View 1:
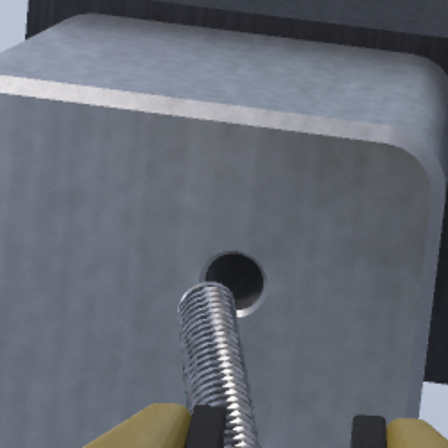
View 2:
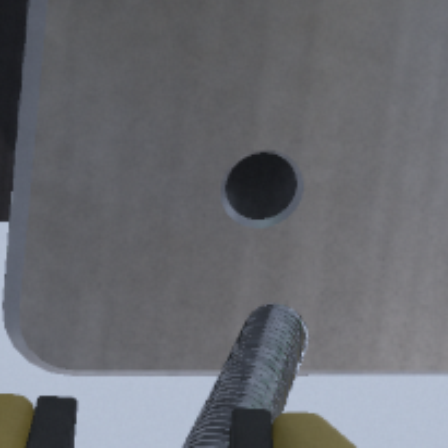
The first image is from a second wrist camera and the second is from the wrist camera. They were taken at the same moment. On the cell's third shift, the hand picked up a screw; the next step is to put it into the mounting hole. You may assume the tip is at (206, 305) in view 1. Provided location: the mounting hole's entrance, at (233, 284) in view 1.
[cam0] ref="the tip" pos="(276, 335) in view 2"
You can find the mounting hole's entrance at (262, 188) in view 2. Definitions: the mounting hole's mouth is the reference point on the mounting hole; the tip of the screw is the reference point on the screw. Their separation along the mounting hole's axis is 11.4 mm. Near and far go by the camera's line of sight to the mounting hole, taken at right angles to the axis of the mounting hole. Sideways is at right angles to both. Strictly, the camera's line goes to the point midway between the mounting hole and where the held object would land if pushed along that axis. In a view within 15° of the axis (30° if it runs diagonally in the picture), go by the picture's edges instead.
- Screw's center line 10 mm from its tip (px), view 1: (218, 400)
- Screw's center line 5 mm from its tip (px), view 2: (260, 371)
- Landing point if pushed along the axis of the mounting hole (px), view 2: (250, 239)
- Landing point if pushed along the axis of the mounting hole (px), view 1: (242, 241)
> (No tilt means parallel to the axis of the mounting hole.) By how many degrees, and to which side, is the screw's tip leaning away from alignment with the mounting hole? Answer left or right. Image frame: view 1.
21 degrees, left
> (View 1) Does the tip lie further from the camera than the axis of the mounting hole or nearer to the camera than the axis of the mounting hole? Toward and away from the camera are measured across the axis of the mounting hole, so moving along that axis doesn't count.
Nearer
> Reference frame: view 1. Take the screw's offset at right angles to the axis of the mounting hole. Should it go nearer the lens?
No
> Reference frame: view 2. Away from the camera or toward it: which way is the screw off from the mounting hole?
away
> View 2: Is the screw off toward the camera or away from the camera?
away from the camera
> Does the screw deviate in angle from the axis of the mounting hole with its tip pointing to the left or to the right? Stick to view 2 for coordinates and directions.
Right
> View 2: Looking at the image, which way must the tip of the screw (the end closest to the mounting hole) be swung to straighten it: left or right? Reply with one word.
left
